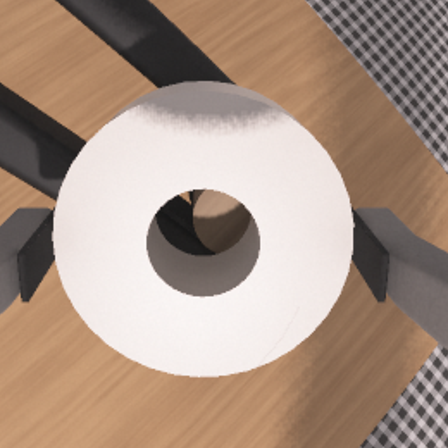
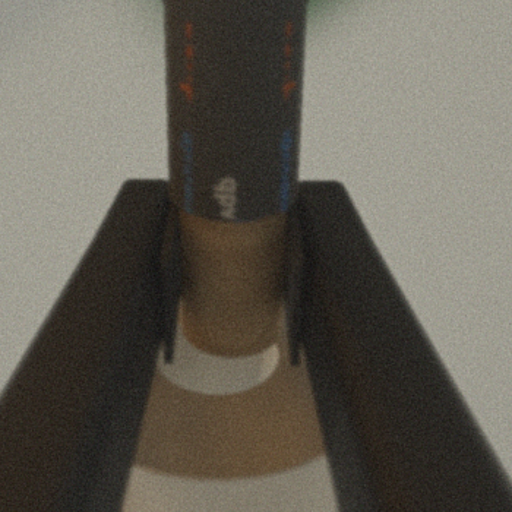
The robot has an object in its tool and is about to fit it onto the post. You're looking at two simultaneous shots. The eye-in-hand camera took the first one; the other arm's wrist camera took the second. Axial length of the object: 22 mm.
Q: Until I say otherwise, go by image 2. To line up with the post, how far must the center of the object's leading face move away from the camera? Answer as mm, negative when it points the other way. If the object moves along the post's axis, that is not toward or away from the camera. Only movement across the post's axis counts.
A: 6.1

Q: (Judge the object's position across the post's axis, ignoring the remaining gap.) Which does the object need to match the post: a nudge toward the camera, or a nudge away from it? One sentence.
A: It needs a nudge away from the camera.

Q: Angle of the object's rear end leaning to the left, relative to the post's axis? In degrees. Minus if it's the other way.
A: 0
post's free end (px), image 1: (233, 218)
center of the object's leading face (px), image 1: (203, 210)
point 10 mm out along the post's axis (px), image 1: (235, 232)
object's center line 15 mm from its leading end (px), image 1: (203, 232)
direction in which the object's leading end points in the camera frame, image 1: [0.00, -0.23, 0.97]
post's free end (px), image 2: (231, 326)
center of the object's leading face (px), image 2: (216, 352)
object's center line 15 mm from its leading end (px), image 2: (216, 424)
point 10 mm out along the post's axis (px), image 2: (231, 373)
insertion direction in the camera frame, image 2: [0.00, -0.91, -0.41]
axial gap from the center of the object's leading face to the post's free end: 0.8 mm
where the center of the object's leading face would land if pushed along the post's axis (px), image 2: (216, 348)
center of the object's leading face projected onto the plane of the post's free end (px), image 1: (203, 209)
